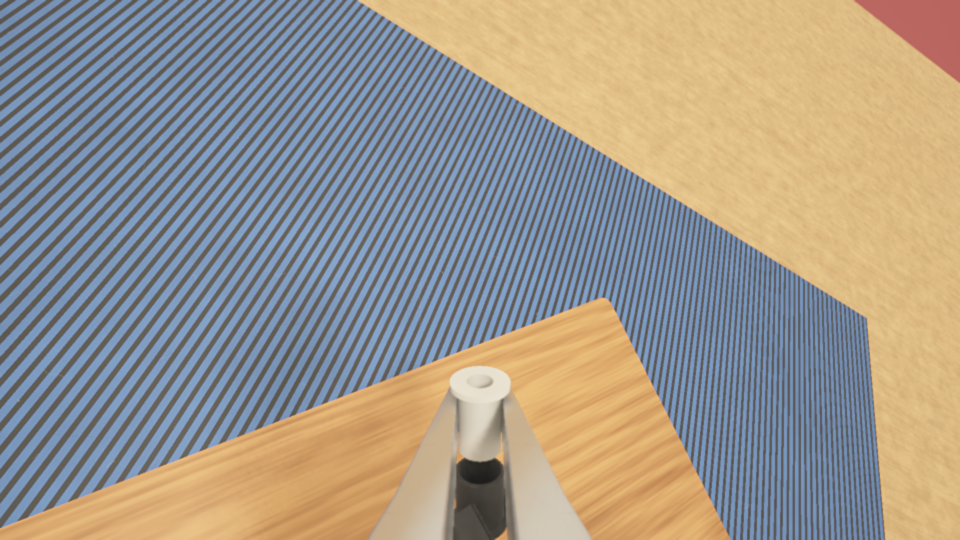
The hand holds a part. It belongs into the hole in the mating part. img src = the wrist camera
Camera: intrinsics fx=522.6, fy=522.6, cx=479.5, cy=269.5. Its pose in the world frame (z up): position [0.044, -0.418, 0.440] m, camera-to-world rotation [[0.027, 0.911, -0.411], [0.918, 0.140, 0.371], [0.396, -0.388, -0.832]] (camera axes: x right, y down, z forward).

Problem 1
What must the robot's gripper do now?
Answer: It's lined up and straight, so guide it straight in.

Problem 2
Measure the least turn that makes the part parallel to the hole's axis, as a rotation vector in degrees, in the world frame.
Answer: [0, 0, 0]
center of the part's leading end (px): (479, 447)
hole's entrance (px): (479, 469)
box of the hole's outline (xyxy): [458, 455, 501, 484]
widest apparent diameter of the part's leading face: 43 px
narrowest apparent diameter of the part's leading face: 27 px
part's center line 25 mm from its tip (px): (480, 385)
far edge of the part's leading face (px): (479, 433)
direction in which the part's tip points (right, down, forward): [0.00, 0.95, 0.32]
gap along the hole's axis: 9.6 mm
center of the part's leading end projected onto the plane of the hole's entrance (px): (479, 469)
